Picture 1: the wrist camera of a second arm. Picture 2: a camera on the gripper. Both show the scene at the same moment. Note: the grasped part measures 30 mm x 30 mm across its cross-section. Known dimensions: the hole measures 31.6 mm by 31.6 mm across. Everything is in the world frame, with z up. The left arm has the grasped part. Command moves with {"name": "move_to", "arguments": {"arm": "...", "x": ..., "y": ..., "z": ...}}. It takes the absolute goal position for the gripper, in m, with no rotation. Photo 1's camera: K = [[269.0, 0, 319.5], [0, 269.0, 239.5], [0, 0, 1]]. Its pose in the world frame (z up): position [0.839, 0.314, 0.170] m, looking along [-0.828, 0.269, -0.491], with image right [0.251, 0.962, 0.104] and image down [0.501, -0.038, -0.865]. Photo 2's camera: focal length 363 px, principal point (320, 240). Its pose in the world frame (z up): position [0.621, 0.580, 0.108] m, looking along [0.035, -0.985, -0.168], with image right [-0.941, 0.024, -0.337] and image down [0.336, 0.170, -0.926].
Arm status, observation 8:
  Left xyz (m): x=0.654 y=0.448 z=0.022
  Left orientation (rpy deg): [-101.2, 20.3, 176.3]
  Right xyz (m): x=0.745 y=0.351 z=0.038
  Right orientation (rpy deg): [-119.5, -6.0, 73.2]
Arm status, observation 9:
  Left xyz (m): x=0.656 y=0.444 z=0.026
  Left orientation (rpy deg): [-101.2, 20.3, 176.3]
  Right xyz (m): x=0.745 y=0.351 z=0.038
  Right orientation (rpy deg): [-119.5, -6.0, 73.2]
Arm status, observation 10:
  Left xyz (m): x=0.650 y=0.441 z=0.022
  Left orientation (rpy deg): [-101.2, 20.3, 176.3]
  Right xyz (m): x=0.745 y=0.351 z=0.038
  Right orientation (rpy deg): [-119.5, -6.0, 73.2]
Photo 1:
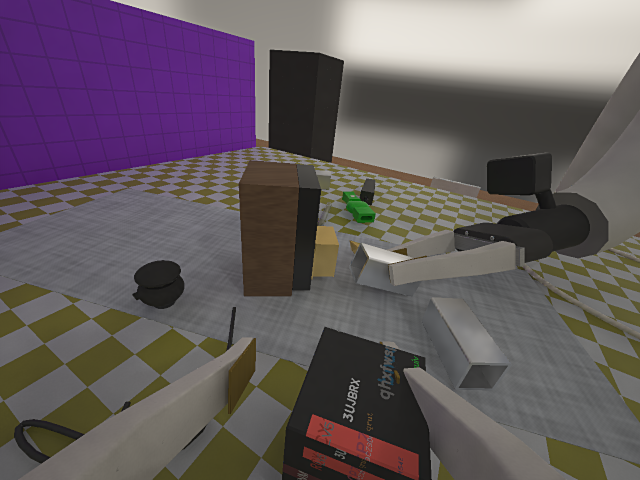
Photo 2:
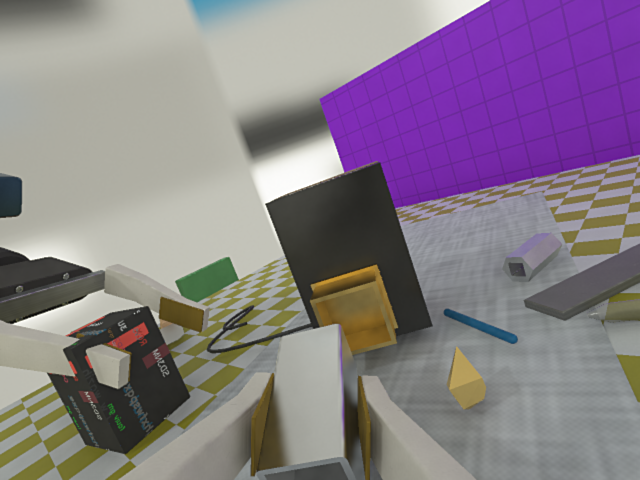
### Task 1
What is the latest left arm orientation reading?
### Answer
[-101.2, 20.3, 176.3]
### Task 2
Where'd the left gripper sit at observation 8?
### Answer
x=0.654 y=0.448 z=0.022
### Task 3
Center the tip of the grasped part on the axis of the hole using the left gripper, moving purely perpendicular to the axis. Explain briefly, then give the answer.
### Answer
Now at x=0.650 y=0.441 z=0.022
Move by x=-0.017 y=0.003 z=0.001
x: 0.650 - 0.017 = 0.633
y: 0.441 + 0.003 = 0.444
z: 0.022 + 0.001 = 0.023
Answer: {"name": "move_to", "arguments": {"arm": "left", "x": 0.633, "y": 0.444, "z": 0.023}}
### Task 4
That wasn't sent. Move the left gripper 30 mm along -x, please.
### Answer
{"name": "move_to", "arguments": {"arm": "left", "x": 0.620, "y": 0.441, "z": 0.022}}
